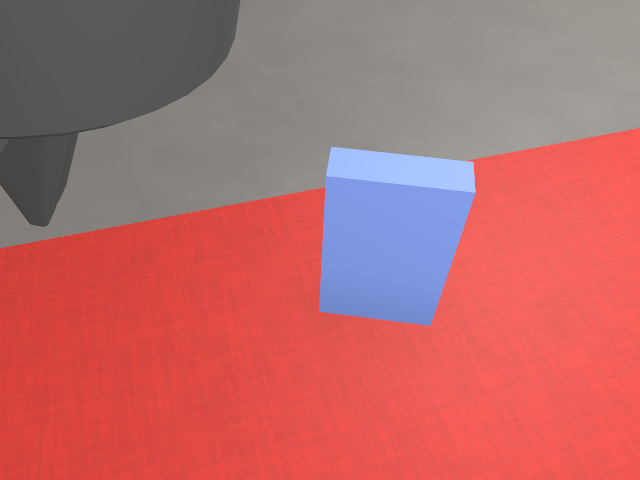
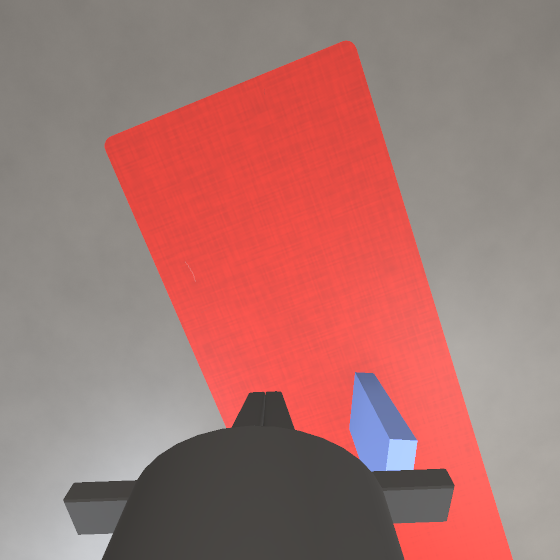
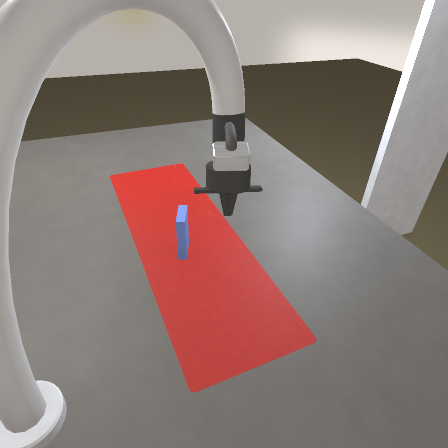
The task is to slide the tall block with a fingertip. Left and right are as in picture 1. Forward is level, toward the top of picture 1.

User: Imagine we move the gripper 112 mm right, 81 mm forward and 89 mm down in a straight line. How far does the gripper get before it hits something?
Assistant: About 123 mm
